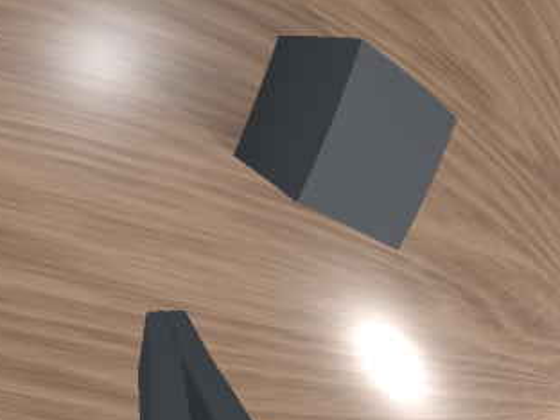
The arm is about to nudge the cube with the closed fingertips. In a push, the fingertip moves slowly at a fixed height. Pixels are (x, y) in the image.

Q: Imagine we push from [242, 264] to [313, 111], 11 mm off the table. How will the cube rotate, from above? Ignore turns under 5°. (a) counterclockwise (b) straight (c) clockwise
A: c
